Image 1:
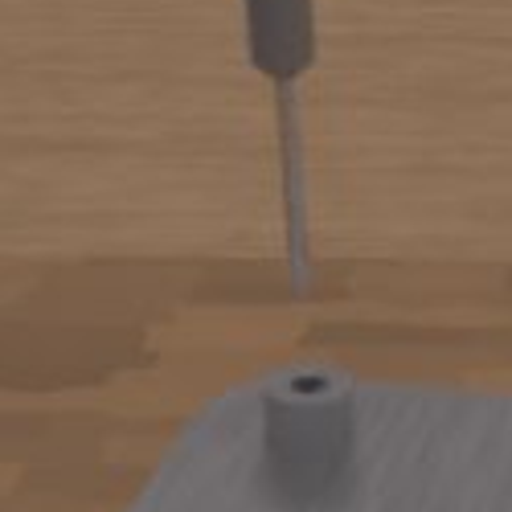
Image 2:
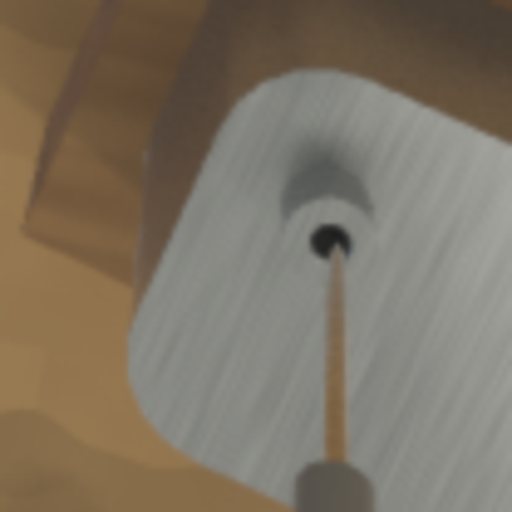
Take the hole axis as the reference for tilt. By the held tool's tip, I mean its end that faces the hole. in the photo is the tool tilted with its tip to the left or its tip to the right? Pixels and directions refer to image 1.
right
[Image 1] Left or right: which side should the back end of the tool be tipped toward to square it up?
Right
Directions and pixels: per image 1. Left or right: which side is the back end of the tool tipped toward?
Left
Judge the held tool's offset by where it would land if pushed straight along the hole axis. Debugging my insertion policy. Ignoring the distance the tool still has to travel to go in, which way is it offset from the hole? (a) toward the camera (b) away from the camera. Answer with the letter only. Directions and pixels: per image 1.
b
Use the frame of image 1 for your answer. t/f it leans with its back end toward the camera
true
